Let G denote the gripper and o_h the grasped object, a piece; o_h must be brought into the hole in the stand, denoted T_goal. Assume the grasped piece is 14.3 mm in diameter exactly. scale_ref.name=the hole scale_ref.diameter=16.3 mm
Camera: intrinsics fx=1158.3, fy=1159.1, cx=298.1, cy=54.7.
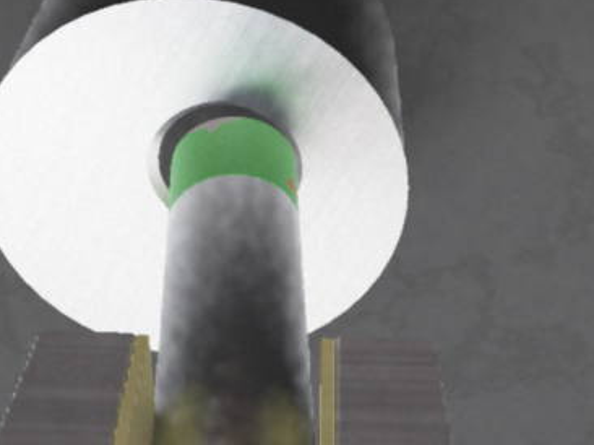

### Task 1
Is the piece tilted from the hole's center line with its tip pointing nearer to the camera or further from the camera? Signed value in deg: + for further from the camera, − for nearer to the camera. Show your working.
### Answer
If it were straight, the piece would be seen about 34° from end-on
It's seen about 39° from end-on
Its tail end leans 39 - 34 = 5° further from the camera, so its tip points nearer to the camera
Answer: -5

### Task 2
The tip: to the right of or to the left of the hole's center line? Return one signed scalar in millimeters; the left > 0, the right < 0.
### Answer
-1.0

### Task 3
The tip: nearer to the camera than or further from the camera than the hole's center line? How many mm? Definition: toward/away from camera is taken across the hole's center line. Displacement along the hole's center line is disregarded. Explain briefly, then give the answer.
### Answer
Tip at (234, 164), hole at (224, 168)
Gap along the axis ≈ 3.1 mm
Pushed straight in, it lands at (236, 149)
Its miss has a component of 20.0 px nearer to the camera
Scale that way ≈ 7.07 px/mm
Offset = 20.0 / 7.07 = 2.8 mm
Answer: 2.8 mm nearer

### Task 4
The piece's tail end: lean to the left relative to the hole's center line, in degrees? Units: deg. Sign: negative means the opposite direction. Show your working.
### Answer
Tip at (234, 164)
30 mm back along its center line: (233, 366)
If it were straight, that would be at (209, 344)
The difference has a component of 27.4 px to the right
At about 10.73 px/mm, that's 27.4 / 10.73 = 2.6 mm
Its tail end leans asin(2.6 / 30) = 5° that way, so its tip points to the left
Answer: -5
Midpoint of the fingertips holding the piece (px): (237, 418)
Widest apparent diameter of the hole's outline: 137 px
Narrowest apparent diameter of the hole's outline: 113 px
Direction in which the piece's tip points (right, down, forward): [-0.04, -0.55, 0.83]
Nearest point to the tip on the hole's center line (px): (222, 183)
